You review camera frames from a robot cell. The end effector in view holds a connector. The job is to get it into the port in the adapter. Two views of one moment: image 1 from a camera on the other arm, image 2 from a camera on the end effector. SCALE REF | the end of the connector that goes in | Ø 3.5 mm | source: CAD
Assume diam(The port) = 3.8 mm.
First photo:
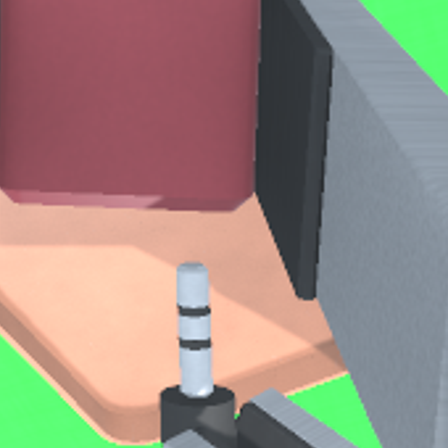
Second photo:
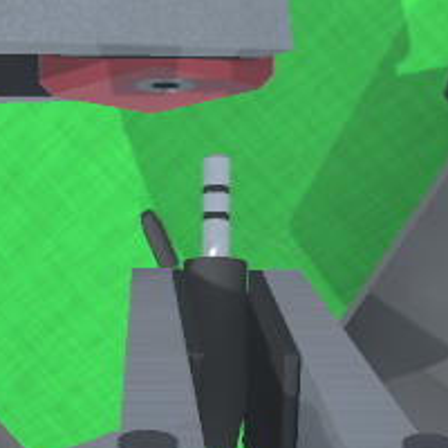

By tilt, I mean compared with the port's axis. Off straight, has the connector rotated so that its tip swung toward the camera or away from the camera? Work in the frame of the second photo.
Away from the camera

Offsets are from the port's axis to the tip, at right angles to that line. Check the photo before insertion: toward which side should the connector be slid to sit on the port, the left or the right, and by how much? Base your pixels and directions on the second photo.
The left, 6.7 mm
